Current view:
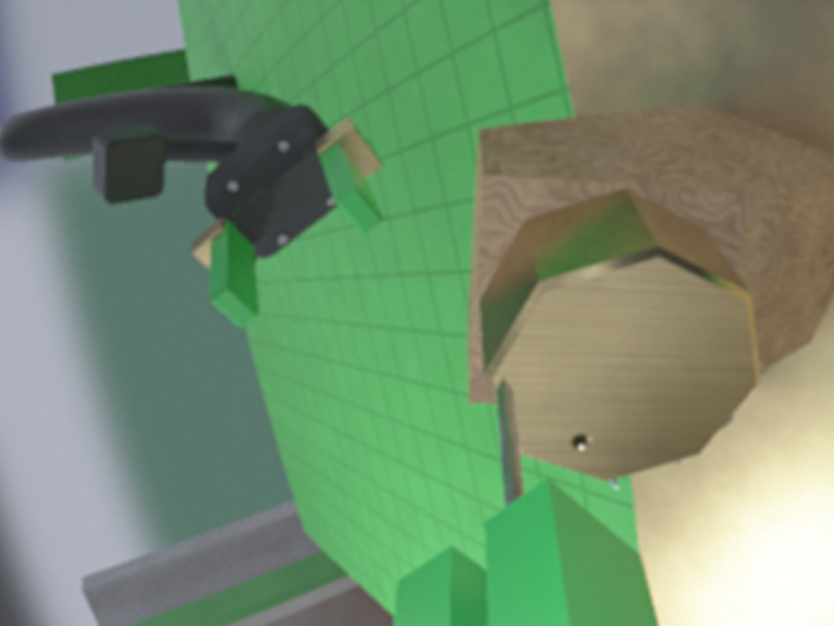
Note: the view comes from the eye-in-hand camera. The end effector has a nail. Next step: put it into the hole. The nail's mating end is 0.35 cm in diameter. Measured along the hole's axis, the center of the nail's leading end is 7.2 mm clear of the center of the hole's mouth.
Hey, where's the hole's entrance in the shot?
(580, 441)
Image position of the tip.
(503, 379)
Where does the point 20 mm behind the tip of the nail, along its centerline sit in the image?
(508, 434)
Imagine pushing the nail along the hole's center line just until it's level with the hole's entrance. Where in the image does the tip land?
(501, 359)
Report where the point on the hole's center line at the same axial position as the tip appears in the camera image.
(584, 461)
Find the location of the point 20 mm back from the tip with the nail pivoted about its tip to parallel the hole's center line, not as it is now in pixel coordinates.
(509, 441)
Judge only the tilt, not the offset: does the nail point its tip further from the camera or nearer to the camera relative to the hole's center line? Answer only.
further
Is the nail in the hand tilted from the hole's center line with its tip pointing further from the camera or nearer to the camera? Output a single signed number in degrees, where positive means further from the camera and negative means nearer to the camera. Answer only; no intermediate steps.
6
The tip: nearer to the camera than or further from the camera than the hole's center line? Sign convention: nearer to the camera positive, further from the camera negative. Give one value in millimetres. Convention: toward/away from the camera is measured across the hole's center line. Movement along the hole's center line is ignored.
29
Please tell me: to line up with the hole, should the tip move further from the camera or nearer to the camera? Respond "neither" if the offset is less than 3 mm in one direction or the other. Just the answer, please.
further
